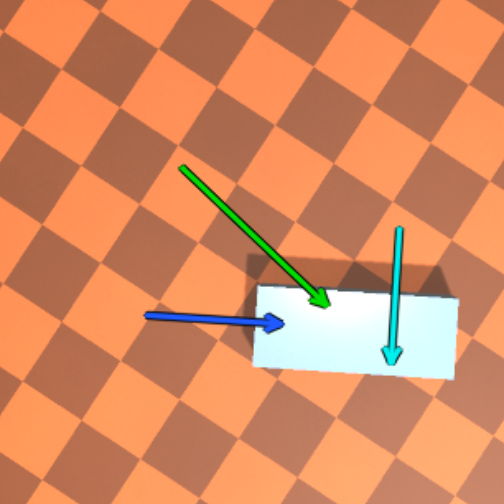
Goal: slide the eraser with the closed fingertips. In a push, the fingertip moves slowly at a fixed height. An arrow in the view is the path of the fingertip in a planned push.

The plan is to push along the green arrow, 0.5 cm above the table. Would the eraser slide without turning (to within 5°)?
No.
